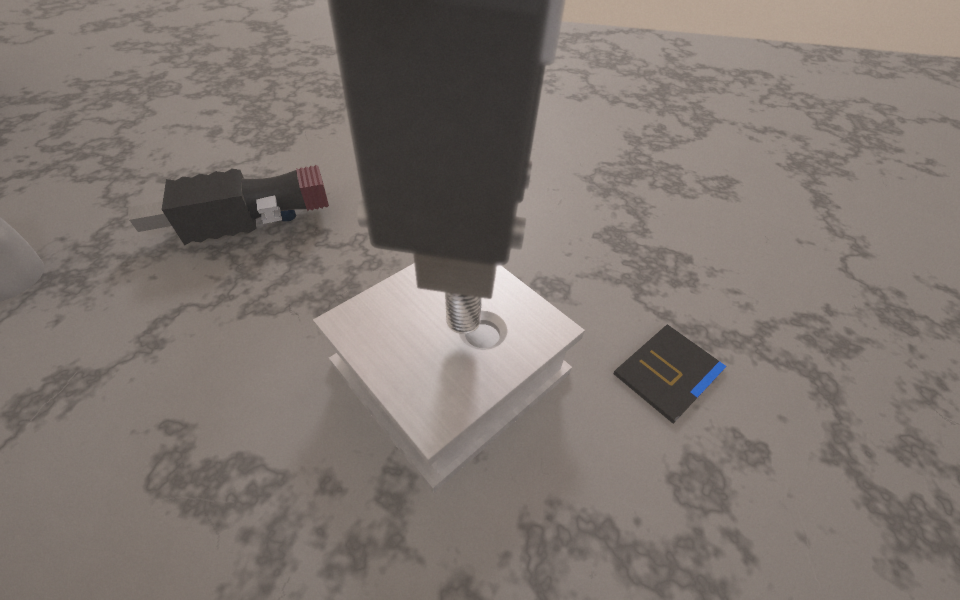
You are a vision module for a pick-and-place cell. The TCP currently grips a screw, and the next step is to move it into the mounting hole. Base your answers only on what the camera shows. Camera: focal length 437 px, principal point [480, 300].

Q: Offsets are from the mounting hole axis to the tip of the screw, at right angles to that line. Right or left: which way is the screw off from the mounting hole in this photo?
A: It's off to the left.

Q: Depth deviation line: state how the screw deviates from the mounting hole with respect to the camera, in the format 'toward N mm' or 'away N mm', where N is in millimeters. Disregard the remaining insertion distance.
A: toward 2.2 mm
